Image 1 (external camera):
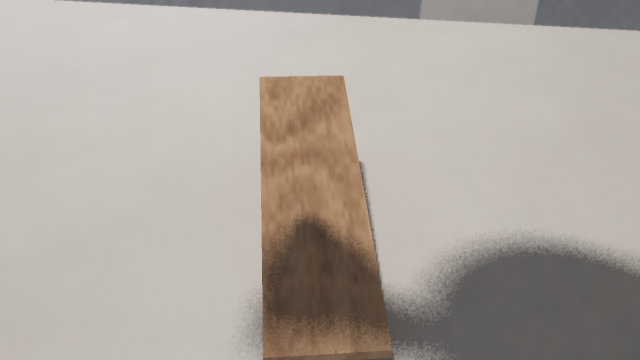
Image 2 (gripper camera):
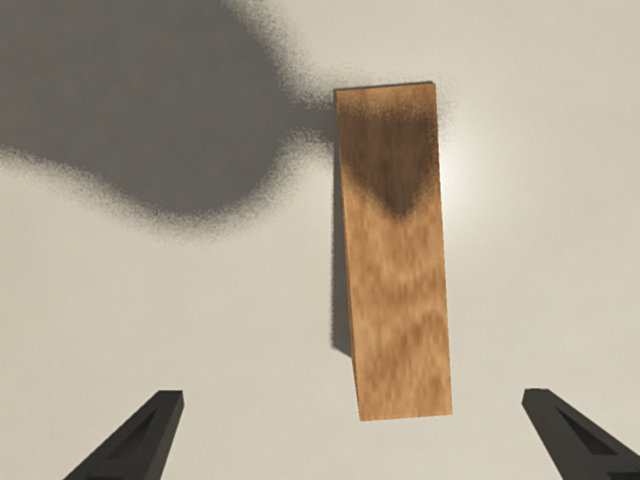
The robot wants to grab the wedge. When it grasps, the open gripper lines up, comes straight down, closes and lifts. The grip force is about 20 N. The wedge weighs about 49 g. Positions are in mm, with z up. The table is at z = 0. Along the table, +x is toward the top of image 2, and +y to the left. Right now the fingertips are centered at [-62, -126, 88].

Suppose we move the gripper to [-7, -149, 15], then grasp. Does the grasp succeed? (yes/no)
no

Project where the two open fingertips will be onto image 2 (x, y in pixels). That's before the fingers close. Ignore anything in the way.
[294, 100] and [521, 103]

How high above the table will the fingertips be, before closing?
15 mm
